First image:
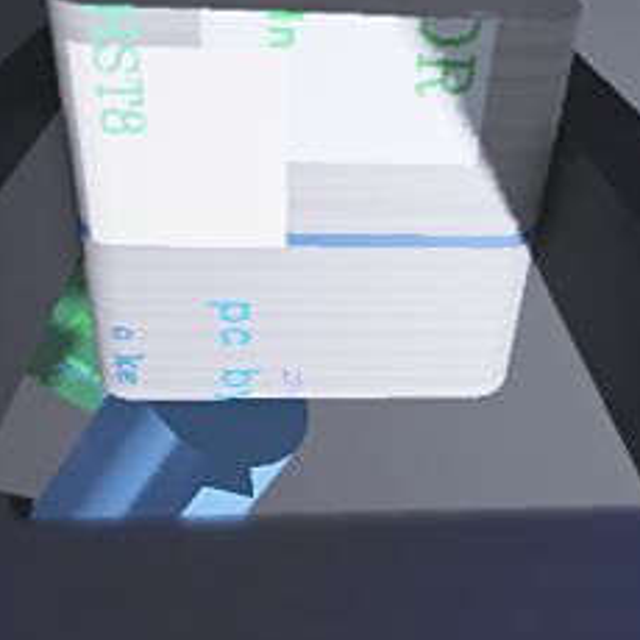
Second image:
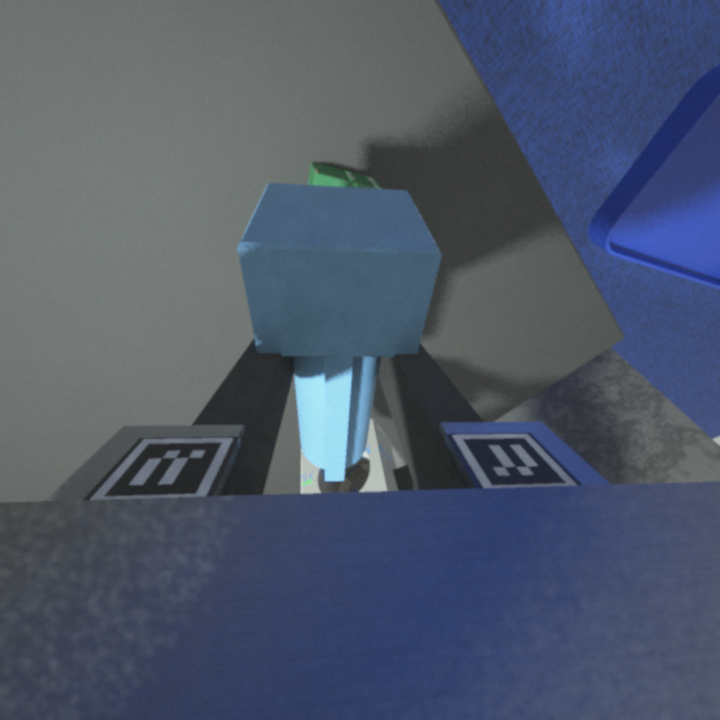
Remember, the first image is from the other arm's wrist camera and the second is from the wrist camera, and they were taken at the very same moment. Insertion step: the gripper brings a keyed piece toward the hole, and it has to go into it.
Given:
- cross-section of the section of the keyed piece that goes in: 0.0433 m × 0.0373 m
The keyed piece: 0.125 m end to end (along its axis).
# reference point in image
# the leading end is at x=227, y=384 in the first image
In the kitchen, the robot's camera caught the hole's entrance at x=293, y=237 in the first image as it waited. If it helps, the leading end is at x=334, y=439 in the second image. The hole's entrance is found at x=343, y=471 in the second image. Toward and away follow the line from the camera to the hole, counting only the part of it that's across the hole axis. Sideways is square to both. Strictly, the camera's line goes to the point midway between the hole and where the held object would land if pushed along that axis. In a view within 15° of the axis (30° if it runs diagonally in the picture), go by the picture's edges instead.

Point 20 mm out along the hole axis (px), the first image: x=291, y=318
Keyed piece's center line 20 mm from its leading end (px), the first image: x=181, y=446
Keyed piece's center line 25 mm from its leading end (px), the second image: x=334, y=412

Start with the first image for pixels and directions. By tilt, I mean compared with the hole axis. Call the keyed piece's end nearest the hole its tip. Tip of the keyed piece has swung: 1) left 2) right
2

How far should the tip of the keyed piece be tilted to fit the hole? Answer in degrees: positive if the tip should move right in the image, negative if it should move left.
-28.6°
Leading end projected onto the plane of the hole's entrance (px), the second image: x=360, y=467

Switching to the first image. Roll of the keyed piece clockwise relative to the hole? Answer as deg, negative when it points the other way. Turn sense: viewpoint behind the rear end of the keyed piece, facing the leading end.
4.6
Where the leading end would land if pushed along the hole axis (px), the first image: x=223, y=242
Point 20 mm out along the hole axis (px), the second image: x=328, y=457

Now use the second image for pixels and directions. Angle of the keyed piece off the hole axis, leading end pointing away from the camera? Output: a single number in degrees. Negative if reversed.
18.1

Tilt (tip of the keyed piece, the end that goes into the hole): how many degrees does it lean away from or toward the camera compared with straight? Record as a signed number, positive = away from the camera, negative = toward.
18.1°
